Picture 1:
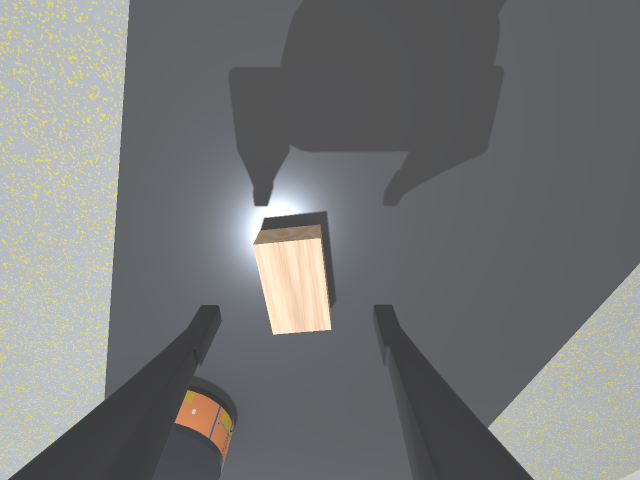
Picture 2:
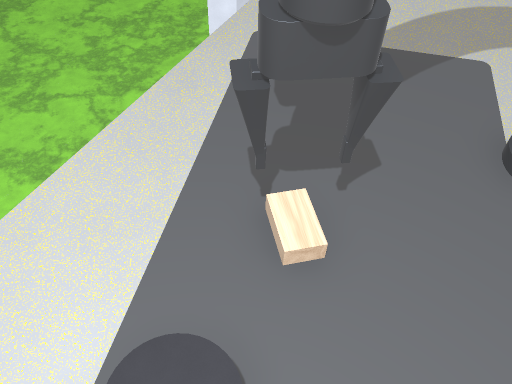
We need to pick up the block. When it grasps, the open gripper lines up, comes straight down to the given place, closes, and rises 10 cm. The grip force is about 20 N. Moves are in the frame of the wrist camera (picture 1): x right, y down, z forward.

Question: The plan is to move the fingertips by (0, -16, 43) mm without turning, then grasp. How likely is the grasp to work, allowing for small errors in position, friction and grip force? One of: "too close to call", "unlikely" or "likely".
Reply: too close to call

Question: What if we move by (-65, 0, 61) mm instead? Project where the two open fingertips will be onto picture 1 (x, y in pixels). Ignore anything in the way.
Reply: (148, 288) and (248, 287)

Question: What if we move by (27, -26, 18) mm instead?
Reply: (292, 248) and (424, 247)

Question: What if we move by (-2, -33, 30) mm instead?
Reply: (236, 232) and (357, 231)

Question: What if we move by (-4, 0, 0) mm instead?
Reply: (210, 313) and (362, 312)

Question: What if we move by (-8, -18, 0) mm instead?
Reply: (201, 268) and (353, 267)

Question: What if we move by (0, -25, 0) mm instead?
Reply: (220, 251) and (372, 251)

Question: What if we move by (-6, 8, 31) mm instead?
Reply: (230, 313) and (350, 313)

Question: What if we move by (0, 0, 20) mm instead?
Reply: (235, 302) and (365, 302)
